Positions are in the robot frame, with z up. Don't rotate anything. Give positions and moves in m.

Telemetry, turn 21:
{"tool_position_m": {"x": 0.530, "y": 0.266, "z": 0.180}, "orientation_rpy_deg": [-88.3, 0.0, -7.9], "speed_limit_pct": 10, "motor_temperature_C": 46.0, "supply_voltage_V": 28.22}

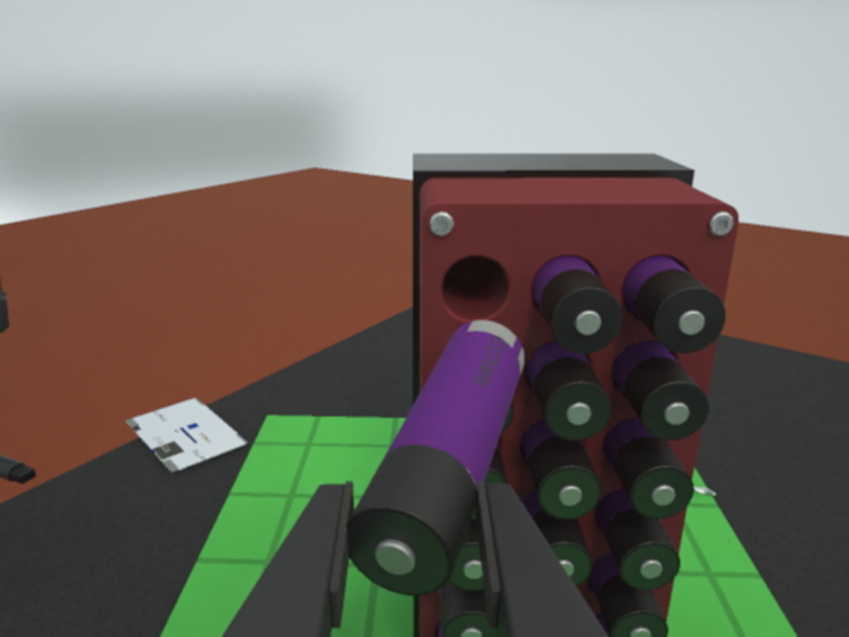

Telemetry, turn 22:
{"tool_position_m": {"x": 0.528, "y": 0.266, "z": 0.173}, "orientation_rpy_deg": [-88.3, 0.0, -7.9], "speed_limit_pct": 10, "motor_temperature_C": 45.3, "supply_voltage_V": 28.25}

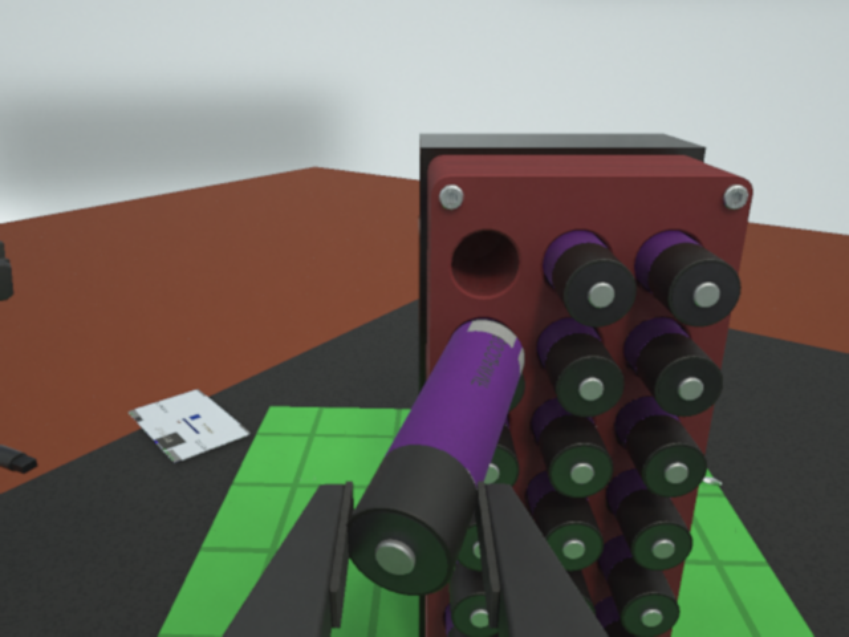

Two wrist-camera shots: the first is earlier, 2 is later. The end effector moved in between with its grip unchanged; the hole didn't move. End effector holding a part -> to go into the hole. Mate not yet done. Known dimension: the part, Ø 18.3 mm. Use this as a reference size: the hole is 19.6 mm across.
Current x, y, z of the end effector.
{"x": 0.528, "y": 0.266, "z": 0.173}

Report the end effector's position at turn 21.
{"x": 0.530, "y": 0.266, "z": 0.180}
